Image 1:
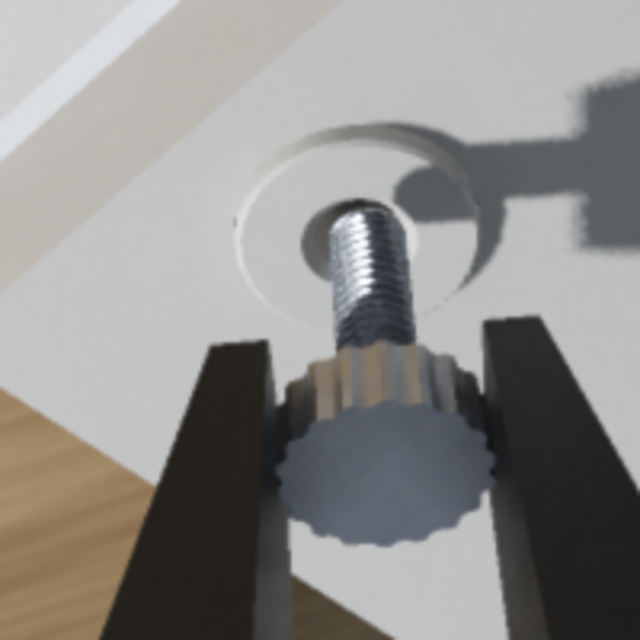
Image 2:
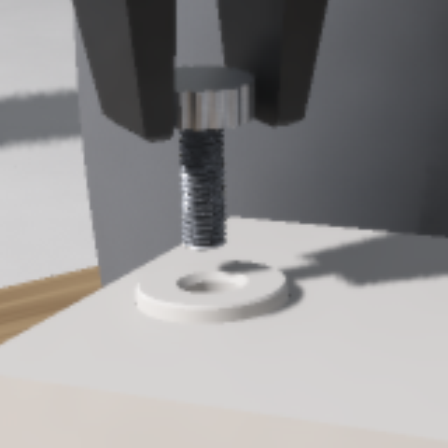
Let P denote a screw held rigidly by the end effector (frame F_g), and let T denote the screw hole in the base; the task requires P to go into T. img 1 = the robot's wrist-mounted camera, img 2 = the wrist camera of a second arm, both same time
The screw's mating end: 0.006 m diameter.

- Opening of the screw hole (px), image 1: [359, 243]
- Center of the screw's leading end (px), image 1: [367, 235]
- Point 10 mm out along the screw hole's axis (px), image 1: [365, 330]
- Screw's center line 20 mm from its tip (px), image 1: [383, 446]
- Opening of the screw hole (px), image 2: [212, 281]
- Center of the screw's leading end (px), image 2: [204, 243]
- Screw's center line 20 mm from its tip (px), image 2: [200, 97]
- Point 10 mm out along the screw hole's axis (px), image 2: [208, 208]
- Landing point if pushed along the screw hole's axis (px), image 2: [205, 272]
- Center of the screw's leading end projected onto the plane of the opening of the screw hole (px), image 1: [365, 201]

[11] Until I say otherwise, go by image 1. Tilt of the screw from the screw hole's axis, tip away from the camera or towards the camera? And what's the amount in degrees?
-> Towards, 4°

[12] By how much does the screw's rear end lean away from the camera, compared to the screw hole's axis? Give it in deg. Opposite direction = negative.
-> +4

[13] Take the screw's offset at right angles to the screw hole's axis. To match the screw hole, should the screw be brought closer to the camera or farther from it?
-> Farther
